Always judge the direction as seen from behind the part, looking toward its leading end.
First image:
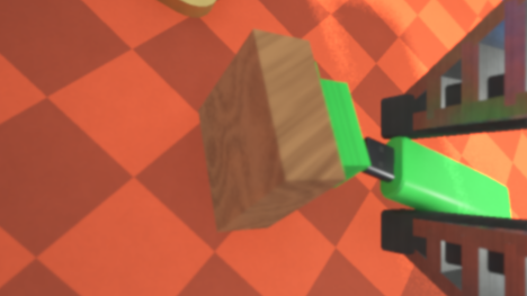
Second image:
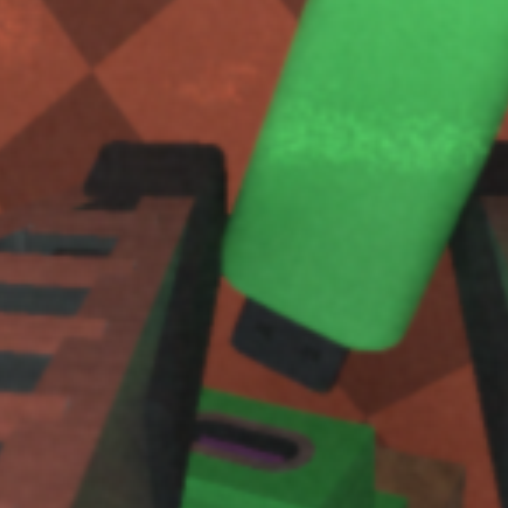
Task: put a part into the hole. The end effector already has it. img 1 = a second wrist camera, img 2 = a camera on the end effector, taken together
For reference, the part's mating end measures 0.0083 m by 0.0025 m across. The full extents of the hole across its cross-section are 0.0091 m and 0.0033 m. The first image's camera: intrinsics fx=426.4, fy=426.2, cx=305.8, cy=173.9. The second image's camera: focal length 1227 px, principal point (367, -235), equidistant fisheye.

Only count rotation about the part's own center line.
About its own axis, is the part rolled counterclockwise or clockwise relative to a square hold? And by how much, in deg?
21.6° clockwise
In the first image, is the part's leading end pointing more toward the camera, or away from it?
Toward
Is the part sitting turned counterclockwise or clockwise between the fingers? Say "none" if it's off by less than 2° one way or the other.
Clockwise
